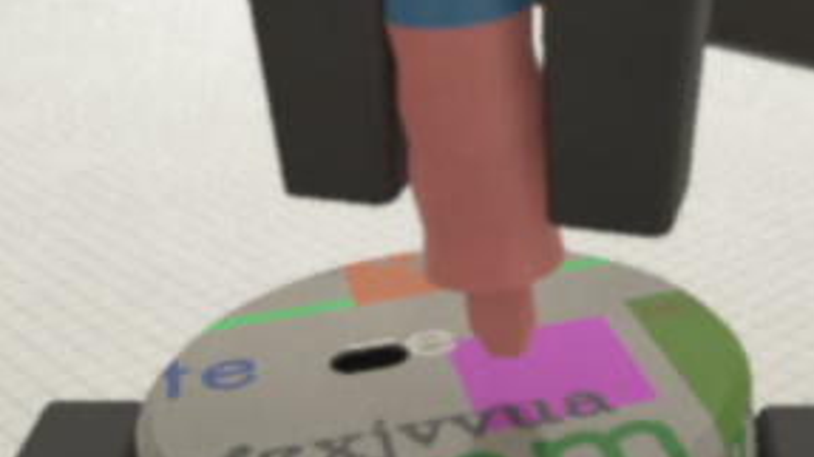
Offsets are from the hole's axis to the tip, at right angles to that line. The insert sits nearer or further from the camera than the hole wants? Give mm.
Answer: Nearer, 5.9 mm.
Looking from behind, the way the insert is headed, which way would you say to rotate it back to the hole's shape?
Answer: Counterclockwise.
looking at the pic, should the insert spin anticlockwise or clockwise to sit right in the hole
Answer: anticlockwise
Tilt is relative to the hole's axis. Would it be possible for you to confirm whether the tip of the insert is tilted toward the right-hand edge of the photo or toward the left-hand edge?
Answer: It is tilted toward the right-hand edge.
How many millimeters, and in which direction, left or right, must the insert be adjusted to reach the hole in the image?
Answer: 10.7 mm, left
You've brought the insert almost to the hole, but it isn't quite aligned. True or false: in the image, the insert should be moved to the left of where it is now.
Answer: True
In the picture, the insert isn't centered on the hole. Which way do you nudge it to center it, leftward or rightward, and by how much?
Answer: Leftward, 10.7 mm
